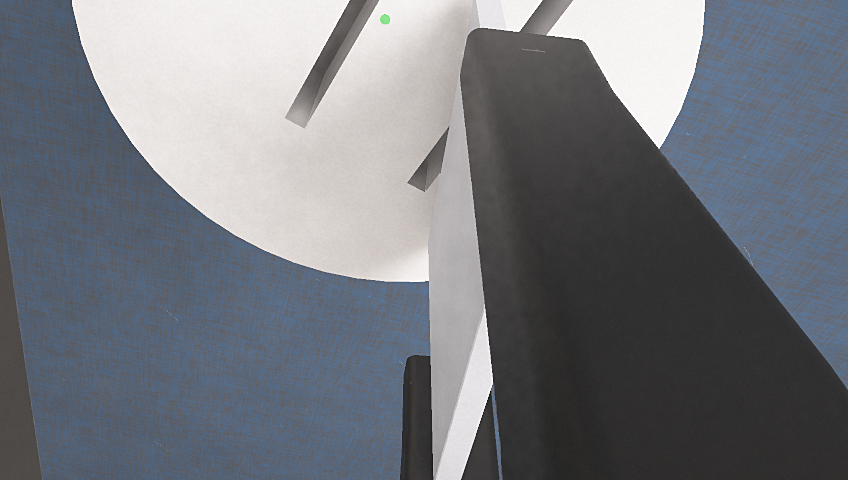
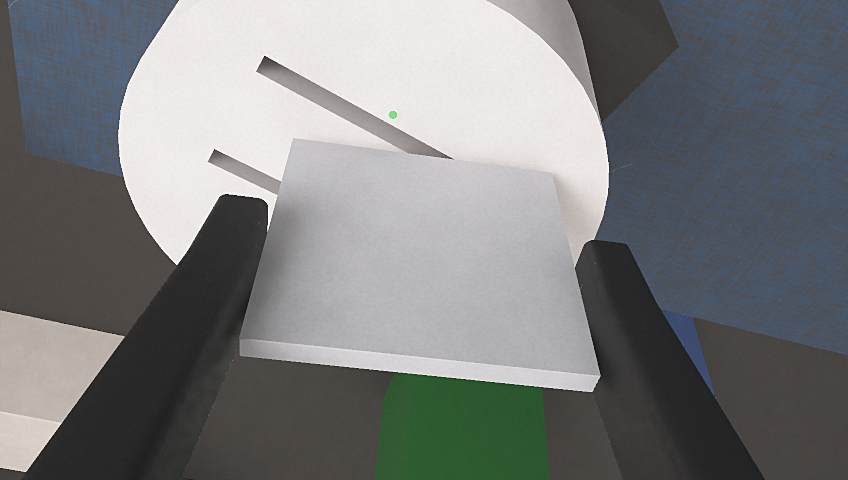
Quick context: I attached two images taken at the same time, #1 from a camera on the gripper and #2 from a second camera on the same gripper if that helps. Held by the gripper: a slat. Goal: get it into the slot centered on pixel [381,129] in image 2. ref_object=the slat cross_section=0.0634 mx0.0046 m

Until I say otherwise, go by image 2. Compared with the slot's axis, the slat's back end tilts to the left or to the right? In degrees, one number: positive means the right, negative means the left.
2

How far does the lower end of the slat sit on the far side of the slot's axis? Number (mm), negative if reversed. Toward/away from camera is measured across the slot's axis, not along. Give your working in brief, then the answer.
Image 2: leading end at x=423, y=162, slot at x=381, y=129
Image 1: leading end at x=458, y=134, slot at x=494, y=84
Let g be the gap along the axis, d the offset away from image 2's camera, and s the offset to the right in image 2
s ≈ 10.9 mm
In image 2 it looks 6.3 mm out along the axis: 0.58 g + 0.81 d - 0.04 s = 6.3
In image 1 it looks -7.9 mm across the axis (right is positive): -0.98 d - 0.18 s = -7.9
Solving: g = 3.2 mm, d = 6.1 mm
=> 6.1

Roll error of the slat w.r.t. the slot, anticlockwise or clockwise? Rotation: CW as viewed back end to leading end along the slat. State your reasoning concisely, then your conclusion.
Across its leading end, its midline runs from x=292, y=145 to x=549, y=179
Matched to the slot, that would run from x=306, y=100 to x=526, y=218
So it's rolled about 24° anticlockwise
=> Anticlockwise

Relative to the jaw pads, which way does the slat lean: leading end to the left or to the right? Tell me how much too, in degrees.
0°

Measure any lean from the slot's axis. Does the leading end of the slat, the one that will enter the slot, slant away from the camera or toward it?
away

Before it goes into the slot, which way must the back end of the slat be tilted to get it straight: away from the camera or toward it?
The back end must be tilted 4° away from the camera.
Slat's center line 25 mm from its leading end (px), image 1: x=464, y=209
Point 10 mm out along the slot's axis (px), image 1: x=494, y=108
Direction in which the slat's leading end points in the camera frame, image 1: [-0.01, -0.68, 0.73]
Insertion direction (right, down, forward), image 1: [0.06, -0.64, 0.76]
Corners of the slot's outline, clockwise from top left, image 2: x=264, y=55, x=494, y=181, x=483, y=193, x=255, y=71
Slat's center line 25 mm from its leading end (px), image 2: x=422, y=227
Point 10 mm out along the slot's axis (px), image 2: x=377, y=154
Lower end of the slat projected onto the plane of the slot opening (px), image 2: x=423, y=154
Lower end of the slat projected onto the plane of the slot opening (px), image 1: x=459, y=126
